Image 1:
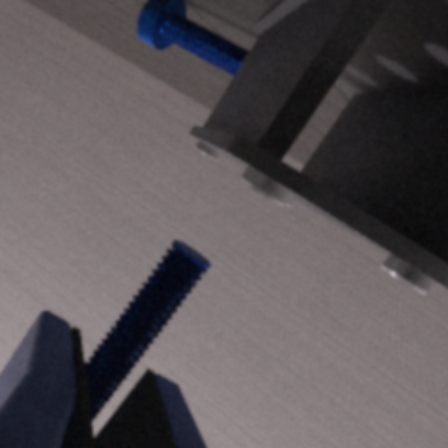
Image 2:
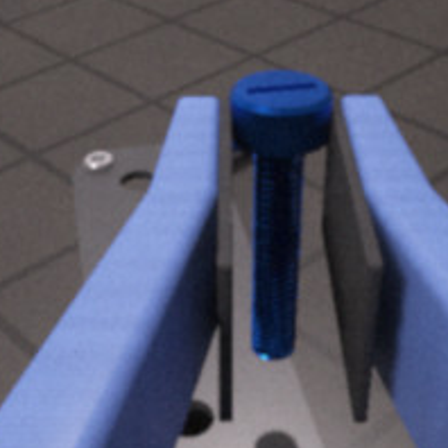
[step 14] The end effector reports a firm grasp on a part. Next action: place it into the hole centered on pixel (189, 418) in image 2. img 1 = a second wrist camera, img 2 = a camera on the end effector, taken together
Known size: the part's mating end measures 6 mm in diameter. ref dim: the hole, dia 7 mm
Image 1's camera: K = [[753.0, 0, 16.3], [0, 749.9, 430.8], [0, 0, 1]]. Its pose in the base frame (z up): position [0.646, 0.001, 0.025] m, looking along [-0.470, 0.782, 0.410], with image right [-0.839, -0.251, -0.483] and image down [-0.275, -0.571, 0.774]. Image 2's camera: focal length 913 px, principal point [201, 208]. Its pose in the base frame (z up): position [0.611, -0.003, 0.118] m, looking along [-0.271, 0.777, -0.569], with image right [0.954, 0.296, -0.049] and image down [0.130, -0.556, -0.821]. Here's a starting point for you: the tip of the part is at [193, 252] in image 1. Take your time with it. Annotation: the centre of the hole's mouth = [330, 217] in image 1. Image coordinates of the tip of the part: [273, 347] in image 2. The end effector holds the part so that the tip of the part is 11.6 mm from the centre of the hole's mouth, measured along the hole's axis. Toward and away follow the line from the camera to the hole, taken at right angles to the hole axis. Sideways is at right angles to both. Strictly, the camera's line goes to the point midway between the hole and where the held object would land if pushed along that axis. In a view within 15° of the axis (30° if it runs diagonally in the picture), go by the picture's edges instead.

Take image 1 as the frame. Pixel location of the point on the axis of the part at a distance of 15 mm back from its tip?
[124, 345]
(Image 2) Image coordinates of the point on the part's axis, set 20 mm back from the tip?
[277, 217]
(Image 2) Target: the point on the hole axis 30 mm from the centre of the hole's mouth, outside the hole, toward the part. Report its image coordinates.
[174, 243]
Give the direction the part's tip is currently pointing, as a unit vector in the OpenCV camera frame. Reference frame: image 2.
[0.02, 0.85, 0.52]
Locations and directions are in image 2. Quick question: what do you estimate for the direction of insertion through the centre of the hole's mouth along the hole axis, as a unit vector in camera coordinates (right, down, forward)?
[0.05, 0.82, 0.57]
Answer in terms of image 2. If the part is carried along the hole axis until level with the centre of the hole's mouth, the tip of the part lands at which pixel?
[273, 409]
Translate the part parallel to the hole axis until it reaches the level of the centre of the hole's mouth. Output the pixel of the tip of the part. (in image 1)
[249, 167]
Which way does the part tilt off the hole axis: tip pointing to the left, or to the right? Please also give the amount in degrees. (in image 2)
2 degrees left
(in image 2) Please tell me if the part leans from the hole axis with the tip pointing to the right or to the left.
Left
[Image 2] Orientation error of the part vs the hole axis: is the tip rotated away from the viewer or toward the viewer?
Toward
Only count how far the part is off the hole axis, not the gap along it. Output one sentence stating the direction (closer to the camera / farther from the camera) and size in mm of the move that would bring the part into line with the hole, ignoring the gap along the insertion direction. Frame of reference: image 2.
Move it 1.0 mm closer to the camera.
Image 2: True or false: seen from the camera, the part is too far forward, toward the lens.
False
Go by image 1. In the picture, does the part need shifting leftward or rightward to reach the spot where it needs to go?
It needs shifting rightward.
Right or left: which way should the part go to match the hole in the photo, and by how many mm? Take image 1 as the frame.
Right, 11.3 mm
